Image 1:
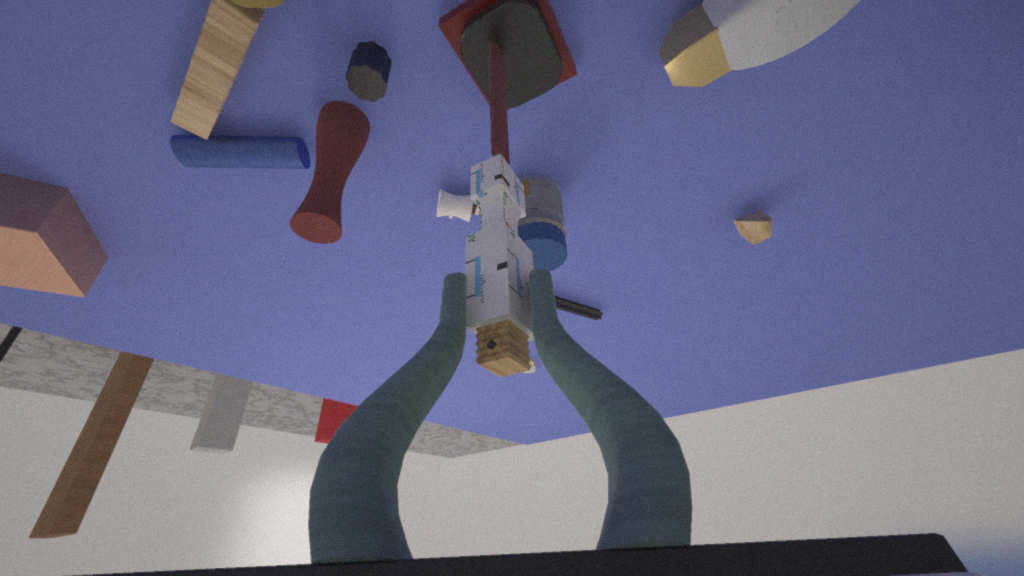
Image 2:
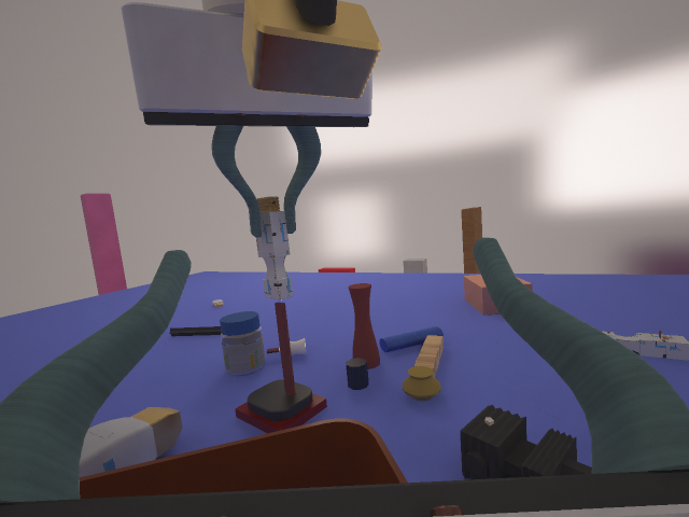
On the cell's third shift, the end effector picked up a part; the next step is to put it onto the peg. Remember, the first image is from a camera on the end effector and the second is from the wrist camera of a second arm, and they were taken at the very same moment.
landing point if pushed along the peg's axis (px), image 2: [279, 301]

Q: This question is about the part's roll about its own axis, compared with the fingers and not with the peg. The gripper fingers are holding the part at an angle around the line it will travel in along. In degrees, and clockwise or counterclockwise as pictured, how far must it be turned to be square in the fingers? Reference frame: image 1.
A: 27 degrees, clockwise

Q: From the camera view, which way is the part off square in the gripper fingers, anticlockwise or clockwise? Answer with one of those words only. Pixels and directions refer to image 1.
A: anticlockwise
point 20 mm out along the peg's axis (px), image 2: [276, 274]
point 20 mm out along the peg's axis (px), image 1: [502, 201]

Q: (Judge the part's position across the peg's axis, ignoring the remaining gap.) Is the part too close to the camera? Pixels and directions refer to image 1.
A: No.

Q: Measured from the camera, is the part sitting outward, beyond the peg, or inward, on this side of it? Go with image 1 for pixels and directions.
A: Outward
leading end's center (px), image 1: [498, 177]

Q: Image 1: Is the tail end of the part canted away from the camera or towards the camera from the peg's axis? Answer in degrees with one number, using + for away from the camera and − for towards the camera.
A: 0
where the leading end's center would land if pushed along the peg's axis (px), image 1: [497, 171]

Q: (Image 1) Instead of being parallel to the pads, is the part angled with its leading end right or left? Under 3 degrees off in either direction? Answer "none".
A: none
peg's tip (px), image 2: [279, 303]

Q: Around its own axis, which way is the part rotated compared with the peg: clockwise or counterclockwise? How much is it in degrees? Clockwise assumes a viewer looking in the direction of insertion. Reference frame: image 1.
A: 0 degrees
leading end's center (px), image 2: [279, 297]

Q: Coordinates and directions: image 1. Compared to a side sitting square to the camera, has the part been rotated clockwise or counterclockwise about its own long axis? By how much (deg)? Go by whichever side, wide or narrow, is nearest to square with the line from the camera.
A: 28 degrees counterclockwise

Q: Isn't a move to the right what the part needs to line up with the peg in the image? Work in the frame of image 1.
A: Yes

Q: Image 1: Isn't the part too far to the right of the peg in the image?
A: No
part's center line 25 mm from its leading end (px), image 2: [274, 261]
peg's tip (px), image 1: [500, 157]
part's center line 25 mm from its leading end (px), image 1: [499, 234]
